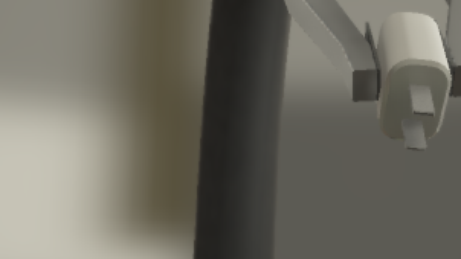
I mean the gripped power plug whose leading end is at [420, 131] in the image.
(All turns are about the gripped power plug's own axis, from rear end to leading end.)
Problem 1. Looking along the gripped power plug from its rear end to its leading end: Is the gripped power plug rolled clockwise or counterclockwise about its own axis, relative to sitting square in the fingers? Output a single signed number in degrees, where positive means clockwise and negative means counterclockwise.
-7.2
